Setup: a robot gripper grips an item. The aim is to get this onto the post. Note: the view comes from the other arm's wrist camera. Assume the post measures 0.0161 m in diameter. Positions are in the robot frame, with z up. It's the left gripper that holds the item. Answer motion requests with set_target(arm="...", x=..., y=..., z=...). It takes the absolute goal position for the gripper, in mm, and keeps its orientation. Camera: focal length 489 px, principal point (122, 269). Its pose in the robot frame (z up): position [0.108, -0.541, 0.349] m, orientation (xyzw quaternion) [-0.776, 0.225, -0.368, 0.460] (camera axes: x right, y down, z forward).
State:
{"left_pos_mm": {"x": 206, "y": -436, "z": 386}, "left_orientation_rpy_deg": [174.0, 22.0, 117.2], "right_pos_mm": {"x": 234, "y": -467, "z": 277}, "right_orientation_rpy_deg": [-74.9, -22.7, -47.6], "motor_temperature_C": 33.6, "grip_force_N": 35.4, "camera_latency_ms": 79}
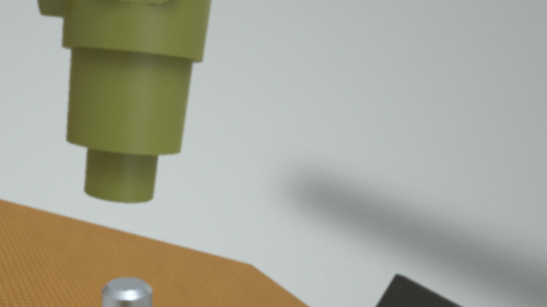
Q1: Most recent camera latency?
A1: 79 ms
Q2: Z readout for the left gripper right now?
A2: 386
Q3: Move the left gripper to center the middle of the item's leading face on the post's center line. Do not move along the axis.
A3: set_target(arm="left", x=206, y=-438, z=387)
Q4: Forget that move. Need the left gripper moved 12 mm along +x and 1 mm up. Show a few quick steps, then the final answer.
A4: Now at {"x": 206, "y": -436, "z": 386}
Move by {"x": 12, "y": 0, "z": 1}
x: 206 + 12 = 218
y: -436 + 0 = -436
z: 386 + 1 = 387
So: set_target(arm="left", x=218, y=-436, z=387)
